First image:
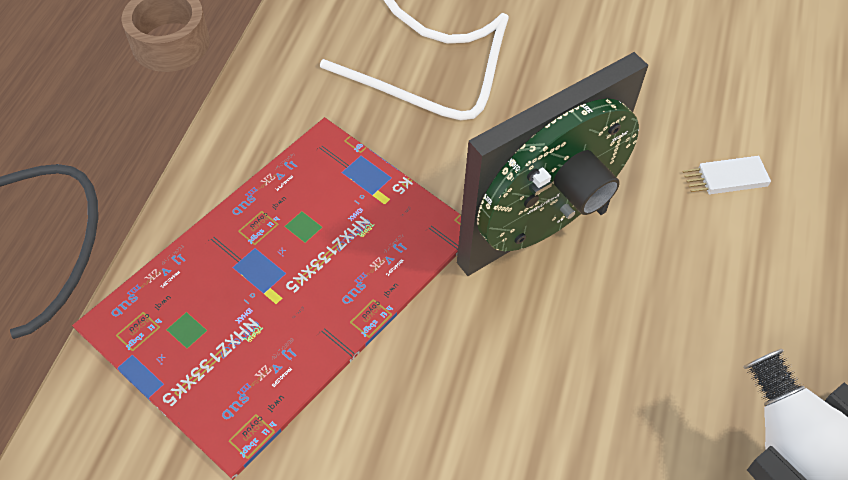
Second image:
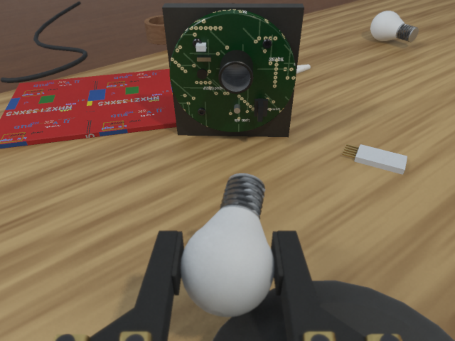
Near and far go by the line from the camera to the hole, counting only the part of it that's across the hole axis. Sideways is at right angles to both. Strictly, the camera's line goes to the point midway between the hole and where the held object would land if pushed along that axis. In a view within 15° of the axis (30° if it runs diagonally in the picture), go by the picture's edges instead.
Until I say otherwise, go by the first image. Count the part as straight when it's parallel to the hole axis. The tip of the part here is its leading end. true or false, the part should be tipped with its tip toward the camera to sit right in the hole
false
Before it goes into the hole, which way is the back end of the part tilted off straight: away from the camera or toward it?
The back end is tilted 5° away from the camera.
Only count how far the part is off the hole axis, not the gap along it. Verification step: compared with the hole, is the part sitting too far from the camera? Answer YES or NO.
YES
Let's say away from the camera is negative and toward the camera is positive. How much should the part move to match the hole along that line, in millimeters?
+7.5 mm
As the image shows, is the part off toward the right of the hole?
Yes
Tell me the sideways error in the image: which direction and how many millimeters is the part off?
Right, 2.3 mm
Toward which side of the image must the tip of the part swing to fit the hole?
Left
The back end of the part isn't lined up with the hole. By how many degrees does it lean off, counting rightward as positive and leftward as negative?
-15°
